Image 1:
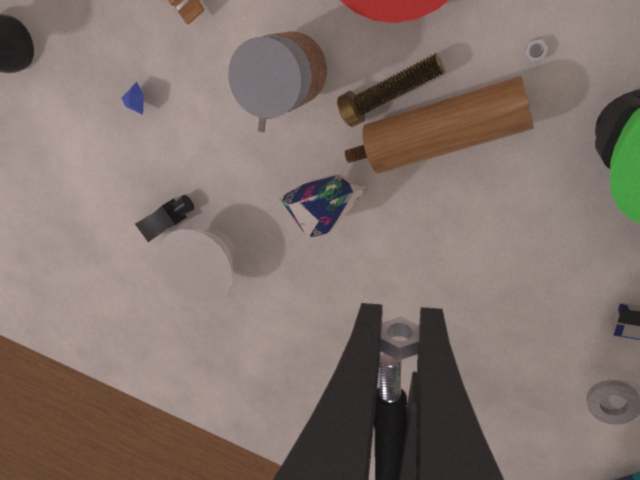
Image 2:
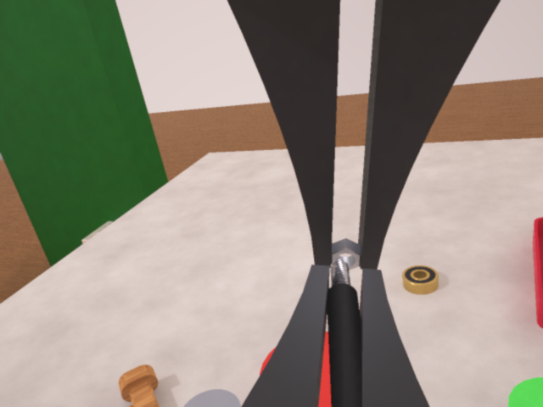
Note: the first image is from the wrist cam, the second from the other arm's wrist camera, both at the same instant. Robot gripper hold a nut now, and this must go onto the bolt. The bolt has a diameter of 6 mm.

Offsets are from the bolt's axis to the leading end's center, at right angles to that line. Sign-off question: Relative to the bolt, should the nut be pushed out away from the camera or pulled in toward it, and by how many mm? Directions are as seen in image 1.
In toward the camera, 1 mm

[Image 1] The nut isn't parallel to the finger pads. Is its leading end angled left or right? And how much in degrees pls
0°

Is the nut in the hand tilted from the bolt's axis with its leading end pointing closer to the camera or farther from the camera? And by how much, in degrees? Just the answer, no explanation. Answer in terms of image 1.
7° farther

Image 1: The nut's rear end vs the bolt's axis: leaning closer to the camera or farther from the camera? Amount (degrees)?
7° closer
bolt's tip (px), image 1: (390, 358)
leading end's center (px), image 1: (399, 345)
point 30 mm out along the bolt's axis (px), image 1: (390, 262)
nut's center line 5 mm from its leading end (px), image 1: (400, 332)
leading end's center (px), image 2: (345, 260)
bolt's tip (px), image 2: (339, 266)
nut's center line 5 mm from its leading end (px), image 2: (345, 250)
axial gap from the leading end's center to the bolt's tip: 4 mm
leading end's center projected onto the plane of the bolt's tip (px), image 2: (346, 268)
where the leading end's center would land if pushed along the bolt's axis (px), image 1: (399, 357)

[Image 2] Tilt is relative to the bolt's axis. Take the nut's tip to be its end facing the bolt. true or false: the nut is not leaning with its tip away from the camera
false

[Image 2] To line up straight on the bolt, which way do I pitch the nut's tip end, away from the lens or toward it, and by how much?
Toward the lens, 7°
